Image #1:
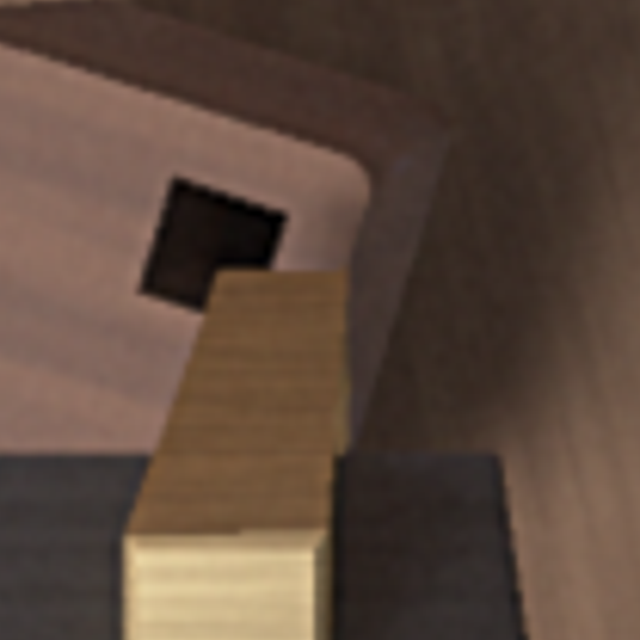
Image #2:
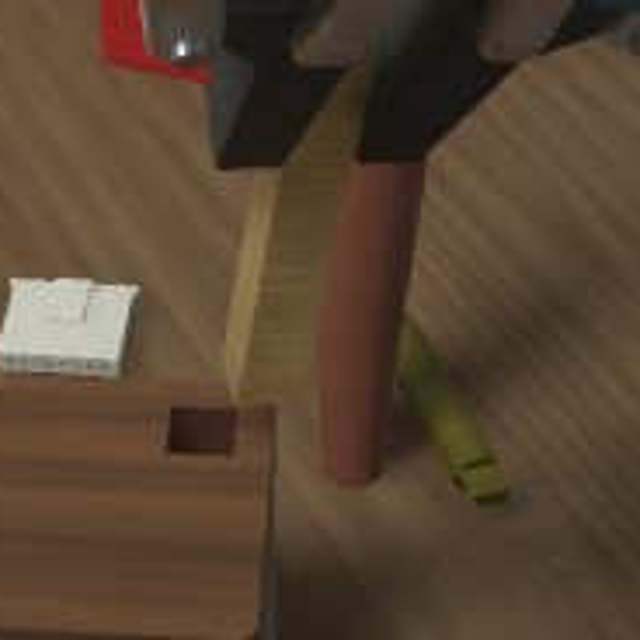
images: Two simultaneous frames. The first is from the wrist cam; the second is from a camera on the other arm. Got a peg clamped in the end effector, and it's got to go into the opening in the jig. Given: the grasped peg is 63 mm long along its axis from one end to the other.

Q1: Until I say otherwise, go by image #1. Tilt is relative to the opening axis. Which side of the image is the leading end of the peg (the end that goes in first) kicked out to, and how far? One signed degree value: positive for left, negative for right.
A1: 8°
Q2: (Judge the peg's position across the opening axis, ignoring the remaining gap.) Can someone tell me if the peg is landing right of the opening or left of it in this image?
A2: It's landing right of it.
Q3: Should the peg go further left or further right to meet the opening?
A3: left
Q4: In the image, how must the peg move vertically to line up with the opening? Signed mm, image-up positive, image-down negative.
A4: +4 mm
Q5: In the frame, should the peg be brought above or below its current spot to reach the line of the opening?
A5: Above
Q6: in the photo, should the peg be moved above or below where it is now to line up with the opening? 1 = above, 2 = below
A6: 1
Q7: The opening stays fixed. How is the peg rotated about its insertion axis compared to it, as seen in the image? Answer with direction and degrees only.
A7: counterclockwise 17 degrees
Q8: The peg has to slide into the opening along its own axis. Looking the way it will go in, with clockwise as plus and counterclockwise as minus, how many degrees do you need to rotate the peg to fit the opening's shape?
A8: +17°
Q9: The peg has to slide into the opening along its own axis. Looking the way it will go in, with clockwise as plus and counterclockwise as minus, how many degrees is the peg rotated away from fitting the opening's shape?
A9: -17°
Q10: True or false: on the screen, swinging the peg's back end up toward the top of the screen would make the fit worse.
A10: False
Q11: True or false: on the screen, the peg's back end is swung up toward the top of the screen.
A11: False
